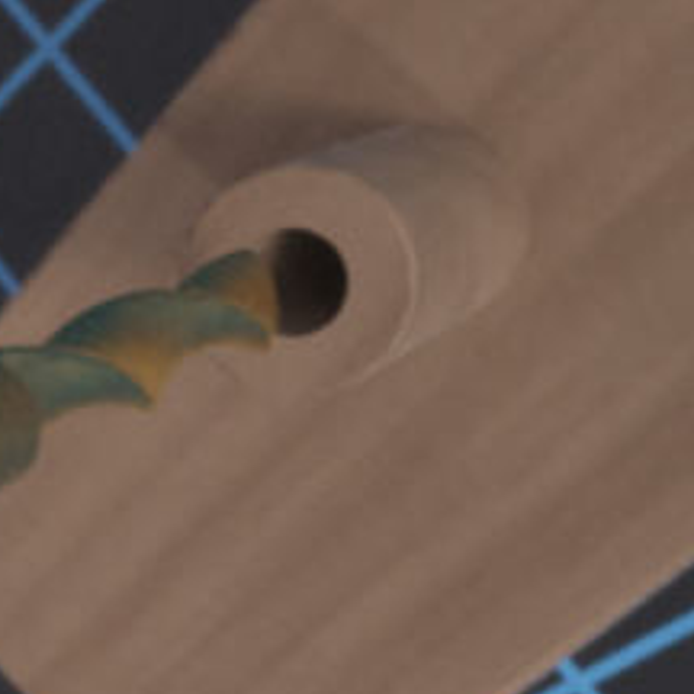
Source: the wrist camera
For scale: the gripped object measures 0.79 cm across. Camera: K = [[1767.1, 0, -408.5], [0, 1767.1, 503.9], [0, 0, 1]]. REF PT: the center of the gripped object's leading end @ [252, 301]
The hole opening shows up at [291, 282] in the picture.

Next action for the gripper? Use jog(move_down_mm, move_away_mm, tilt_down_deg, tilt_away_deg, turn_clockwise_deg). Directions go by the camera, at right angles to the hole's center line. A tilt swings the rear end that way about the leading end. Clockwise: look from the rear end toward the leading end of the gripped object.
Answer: jog(0.0, 0.0, 0, 0, 0)
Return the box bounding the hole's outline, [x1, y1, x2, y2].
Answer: [237, 227, 348, 336]
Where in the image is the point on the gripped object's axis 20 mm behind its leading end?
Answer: [135, 353]
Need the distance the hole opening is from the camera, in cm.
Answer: 14.6 cm
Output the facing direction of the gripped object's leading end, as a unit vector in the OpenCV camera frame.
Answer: [0.65, -0.25, 0.72]
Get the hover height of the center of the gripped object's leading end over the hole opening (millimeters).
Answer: 8
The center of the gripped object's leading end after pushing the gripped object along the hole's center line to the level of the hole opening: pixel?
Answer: [291, 283]
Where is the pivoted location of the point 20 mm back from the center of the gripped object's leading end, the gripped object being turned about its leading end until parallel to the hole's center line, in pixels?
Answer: [135, 353]
